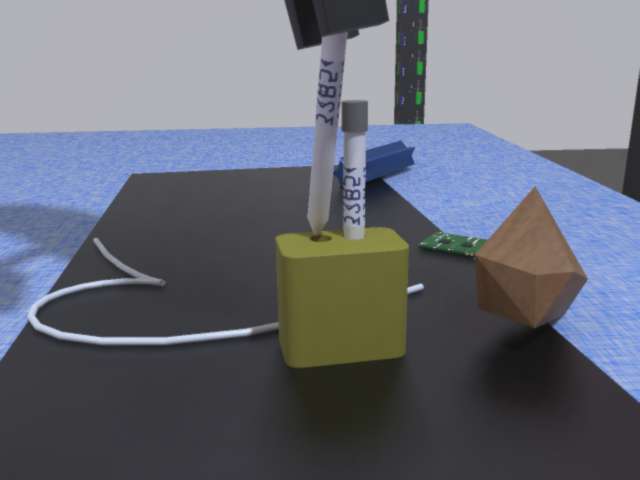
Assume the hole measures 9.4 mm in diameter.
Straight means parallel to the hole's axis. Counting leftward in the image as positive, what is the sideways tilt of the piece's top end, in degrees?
-5°
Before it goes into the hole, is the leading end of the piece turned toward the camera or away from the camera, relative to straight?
away
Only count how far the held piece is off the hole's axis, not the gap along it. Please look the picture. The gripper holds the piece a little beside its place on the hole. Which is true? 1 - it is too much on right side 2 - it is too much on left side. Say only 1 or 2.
2
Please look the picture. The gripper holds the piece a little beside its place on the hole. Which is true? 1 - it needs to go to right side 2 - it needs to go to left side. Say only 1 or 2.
1
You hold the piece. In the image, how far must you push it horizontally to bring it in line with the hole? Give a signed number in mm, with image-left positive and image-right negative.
-2 mm
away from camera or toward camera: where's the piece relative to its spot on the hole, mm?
away from camera, 5 mm
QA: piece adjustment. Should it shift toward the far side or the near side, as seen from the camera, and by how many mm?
Near side, 5 mm
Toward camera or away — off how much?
5 mm away from the camera.
